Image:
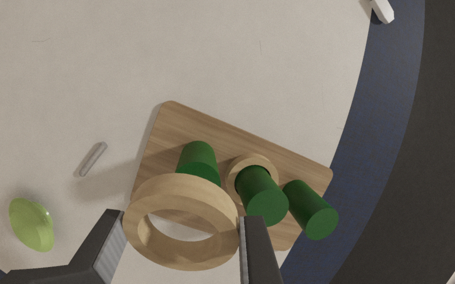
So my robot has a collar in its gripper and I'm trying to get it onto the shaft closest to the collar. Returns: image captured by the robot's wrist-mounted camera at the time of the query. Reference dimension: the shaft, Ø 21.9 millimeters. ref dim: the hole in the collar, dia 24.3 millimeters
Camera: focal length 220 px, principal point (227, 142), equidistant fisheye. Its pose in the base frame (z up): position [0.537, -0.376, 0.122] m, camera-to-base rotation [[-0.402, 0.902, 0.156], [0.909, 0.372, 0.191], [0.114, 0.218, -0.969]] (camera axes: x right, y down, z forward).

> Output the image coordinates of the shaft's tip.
(196, 185)
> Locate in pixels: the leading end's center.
(183, 217)
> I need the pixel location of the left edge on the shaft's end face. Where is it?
(172, 182)
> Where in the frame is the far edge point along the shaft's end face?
(194, 206)
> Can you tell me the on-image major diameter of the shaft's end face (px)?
49
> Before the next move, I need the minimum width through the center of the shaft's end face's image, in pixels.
44
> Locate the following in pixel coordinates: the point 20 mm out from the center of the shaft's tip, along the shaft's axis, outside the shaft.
(195, 207)
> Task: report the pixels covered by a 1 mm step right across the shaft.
2.2
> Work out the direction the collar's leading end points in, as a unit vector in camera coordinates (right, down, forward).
[0.00, -0.42, 0.91]
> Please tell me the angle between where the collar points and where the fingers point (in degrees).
0
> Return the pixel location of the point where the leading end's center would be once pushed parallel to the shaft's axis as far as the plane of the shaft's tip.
(188, 179)
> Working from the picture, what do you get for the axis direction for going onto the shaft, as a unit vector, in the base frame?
[0.00, 0.00, -1.00]
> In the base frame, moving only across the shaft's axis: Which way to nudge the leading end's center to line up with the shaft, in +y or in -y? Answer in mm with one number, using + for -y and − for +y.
-4.2
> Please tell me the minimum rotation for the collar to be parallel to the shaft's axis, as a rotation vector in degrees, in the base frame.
[-1, -14, 0]
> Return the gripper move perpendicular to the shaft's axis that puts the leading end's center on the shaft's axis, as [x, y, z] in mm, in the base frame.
[1.0, 4.2, 0.0]
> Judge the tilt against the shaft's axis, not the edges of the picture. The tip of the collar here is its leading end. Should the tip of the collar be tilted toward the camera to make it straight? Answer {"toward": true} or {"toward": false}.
{"toward": false}
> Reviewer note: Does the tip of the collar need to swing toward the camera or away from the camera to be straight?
The tip needs to swing 13° away from the camera.
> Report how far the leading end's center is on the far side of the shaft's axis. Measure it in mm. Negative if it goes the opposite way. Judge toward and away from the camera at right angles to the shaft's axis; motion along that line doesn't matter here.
-2.1
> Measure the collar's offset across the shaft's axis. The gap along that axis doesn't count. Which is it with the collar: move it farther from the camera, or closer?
Move it farther from the camera, 2.1 mm.
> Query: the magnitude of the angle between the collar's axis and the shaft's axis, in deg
14
